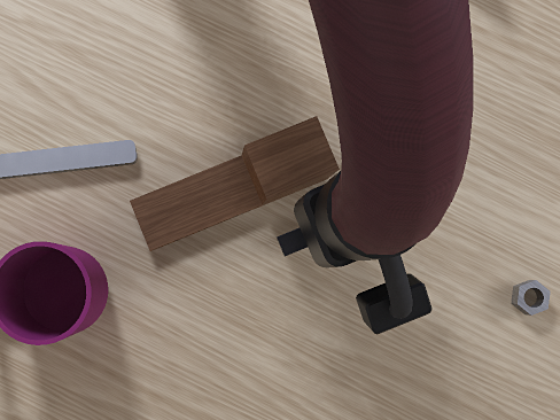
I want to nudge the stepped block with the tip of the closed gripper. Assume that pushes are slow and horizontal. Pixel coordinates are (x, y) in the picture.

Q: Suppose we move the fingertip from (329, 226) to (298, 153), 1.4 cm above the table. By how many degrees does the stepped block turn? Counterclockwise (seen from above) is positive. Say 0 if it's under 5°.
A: 21

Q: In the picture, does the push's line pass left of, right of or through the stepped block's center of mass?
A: Right of it

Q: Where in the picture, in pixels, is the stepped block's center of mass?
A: (263, 173)

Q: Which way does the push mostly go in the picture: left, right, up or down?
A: up
